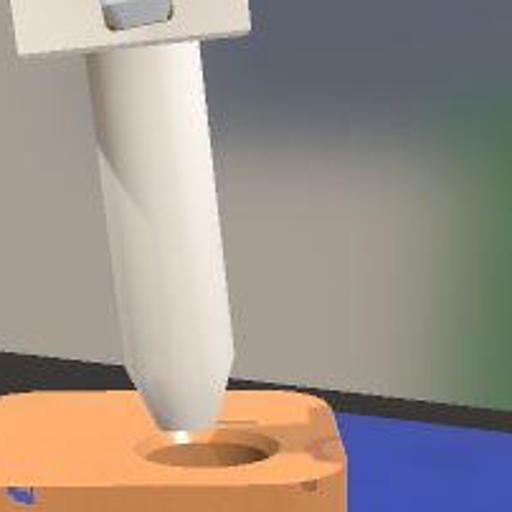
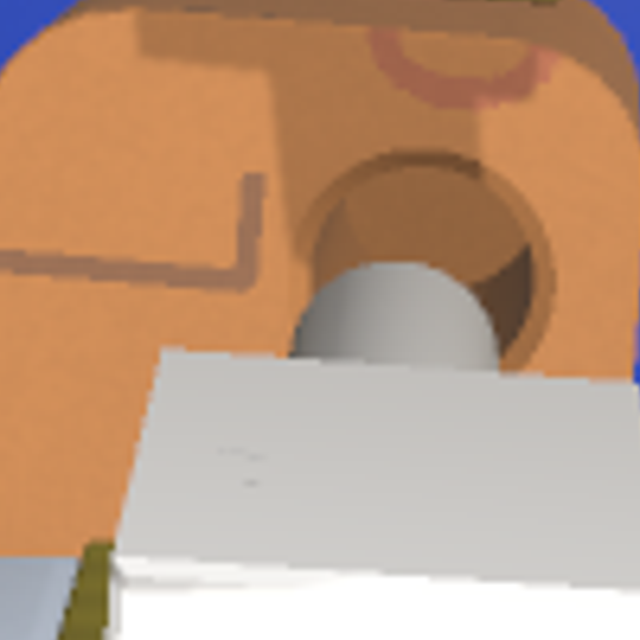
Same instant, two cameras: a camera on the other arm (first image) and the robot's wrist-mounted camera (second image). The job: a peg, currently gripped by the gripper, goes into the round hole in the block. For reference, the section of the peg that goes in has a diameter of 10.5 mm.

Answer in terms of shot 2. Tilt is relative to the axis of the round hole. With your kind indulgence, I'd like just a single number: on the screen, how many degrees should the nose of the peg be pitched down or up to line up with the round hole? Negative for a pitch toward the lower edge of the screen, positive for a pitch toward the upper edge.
-6°

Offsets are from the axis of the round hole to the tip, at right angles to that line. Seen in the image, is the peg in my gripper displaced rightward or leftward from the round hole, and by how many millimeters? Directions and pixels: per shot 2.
Leftward, 1 mm

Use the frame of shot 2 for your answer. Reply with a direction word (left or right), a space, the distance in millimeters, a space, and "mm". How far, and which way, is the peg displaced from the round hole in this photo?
left 1 mm

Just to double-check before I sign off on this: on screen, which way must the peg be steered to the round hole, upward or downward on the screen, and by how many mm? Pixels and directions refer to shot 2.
Upward, 2 mm

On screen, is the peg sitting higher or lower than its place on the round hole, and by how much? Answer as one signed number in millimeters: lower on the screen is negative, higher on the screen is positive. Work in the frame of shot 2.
-2 mm

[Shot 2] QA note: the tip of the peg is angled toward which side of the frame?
Left
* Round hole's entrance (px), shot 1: [207, 447]
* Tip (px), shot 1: [187, 422]
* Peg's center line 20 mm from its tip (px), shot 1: [162, 219]
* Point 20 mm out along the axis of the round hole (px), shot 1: [205, 240]
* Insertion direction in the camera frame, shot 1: [0.00, 0.99, 0.15]
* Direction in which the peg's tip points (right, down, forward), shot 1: [0.11, 0.97, 0.20]
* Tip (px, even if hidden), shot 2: [395, 323]
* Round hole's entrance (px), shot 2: [420, 282]
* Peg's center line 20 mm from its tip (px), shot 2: [389, 454]
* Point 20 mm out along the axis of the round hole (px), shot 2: [401, 362]
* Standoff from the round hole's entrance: 2 mm
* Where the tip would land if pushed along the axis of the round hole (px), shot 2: [397, 315]
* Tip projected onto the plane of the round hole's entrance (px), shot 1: [187, 444]

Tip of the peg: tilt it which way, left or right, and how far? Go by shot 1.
6° to the left

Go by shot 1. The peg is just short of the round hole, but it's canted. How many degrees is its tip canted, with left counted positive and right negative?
-6°

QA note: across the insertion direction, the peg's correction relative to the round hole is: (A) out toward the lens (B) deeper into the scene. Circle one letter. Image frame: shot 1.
A
